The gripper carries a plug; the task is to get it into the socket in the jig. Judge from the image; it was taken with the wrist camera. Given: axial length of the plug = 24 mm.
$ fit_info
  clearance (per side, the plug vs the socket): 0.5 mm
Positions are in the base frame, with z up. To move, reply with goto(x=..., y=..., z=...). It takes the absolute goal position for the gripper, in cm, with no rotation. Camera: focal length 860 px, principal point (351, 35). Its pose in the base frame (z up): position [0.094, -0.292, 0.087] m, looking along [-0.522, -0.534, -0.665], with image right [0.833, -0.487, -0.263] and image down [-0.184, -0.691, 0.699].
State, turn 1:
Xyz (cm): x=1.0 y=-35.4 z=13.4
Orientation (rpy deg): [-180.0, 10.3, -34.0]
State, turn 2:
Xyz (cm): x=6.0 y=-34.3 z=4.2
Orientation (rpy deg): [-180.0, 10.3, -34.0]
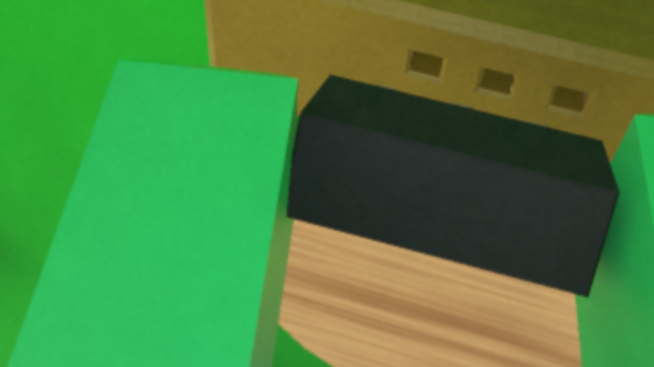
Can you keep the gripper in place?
goto(x=6.0, y=-34.3, z=4.2)

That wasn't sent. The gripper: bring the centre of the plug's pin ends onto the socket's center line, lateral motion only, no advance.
goto(x=6.2, y=-34.6, z=4.2)
